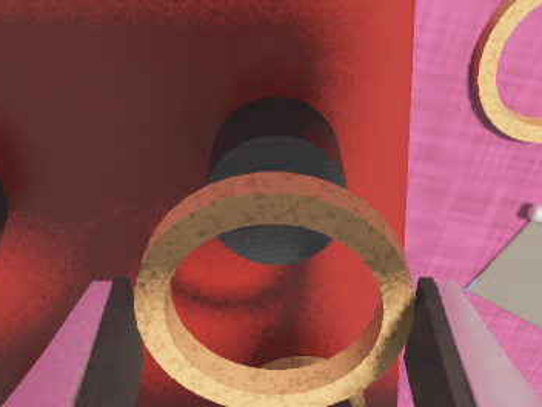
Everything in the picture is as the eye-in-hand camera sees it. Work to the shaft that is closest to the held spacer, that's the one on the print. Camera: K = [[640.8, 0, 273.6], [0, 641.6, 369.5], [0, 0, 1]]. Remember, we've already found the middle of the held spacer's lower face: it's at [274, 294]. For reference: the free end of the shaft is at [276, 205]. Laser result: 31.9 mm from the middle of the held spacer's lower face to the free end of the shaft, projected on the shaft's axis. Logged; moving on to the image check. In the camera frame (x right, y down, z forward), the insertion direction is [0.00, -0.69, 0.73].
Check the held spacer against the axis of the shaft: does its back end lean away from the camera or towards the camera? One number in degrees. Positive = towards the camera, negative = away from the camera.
-0.4

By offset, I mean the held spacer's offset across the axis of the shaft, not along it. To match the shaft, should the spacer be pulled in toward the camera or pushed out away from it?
Pushed out

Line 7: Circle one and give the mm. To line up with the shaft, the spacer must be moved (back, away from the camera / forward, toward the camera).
Back, away from the camera, 6.8 mm

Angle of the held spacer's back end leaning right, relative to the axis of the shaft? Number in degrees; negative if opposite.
-1.4
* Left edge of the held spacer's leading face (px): [142, 293]
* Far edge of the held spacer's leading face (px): [275, 387]
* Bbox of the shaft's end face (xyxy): [204, 135, 347, 265]
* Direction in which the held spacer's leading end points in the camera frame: [0.02, -0.69, 0.72]
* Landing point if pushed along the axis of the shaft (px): [274, 163]
